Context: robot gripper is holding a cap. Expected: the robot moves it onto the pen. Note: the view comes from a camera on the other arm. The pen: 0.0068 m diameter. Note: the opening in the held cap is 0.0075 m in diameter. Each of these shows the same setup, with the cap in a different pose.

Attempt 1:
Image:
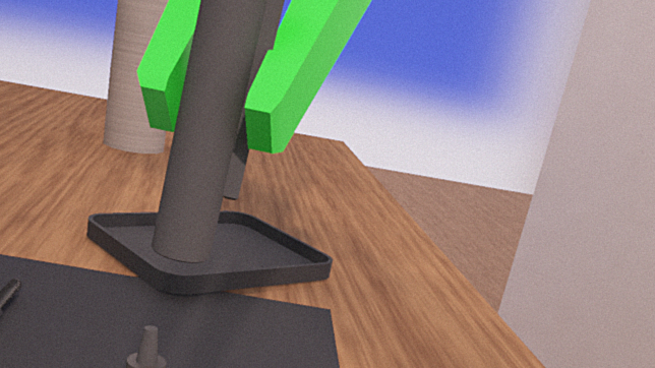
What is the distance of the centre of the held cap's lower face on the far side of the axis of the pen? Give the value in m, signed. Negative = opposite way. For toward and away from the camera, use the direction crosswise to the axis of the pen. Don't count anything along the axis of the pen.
0.0083

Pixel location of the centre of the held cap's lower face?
[180, 252]

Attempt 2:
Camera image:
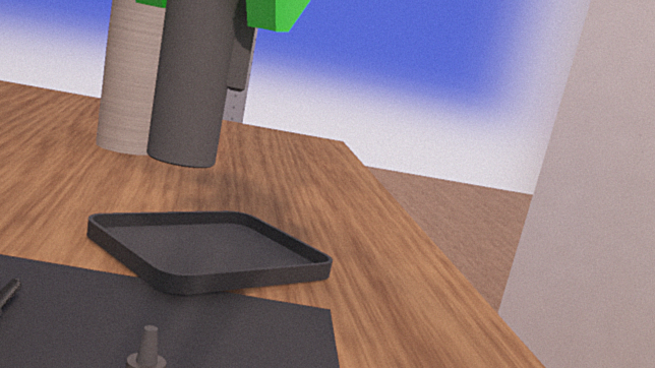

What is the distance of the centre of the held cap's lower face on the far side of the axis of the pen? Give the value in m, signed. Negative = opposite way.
-0.0039

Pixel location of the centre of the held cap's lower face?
[180, 159]

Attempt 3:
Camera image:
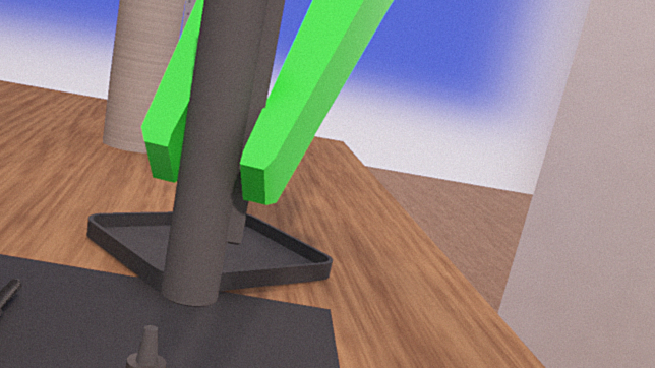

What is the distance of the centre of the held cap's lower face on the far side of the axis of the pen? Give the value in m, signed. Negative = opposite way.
0.0109

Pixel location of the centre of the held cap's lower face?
[188, 295]

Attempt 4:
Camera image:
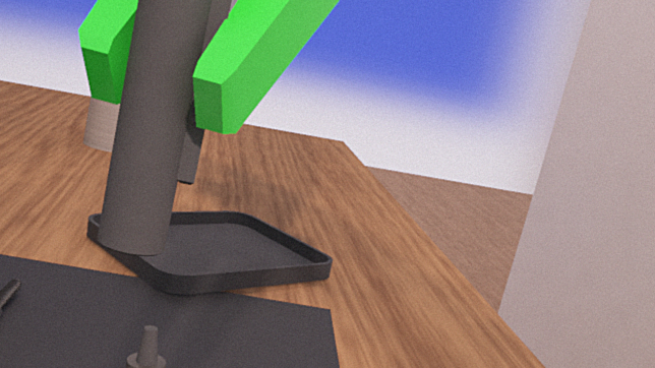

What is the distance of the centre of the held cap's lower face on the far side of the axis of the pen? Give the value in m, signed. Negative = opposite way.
-0.0035

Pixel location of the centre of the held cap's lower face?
[130, 245]

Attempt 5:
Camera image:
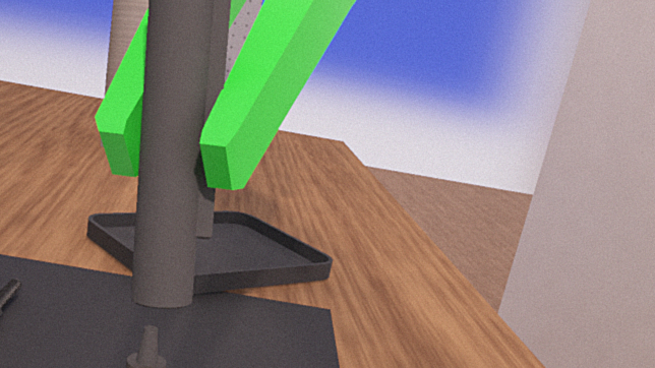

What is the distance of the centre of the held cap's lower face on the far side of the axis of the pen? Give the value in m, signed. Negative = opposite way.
0.0032

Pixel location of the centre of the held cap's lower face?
[161, 301]
